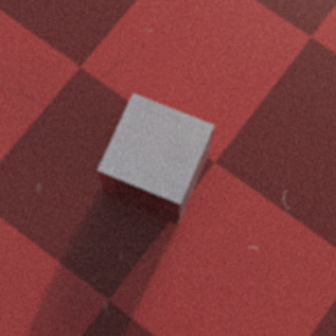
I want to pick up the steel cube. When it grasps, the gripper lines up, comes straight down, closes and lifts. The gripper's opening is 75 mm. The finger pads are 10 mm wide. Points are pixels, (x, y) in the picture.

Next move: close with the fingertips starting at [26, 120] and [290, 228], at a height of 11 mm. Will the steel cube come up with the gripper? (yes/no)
yes
